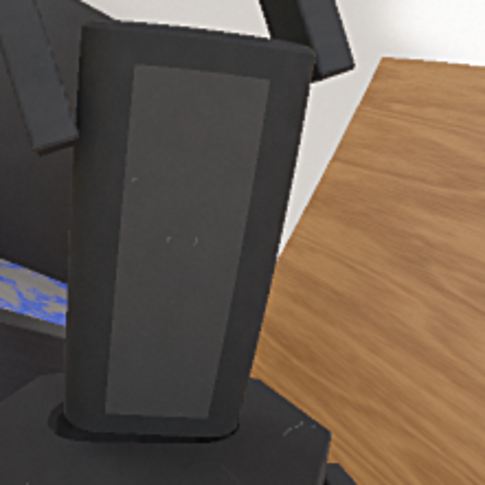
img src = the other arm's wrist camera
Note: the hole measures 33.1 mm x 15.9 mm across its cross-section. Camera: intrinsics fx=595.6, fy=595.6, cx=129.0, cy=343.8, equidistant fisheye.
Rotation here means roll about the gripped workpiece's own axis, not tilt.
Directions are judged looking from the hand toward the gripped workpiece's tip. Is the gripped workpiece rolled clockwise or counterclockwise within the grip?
clockwise
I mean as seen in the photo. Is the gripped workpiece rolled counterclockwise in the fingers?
no
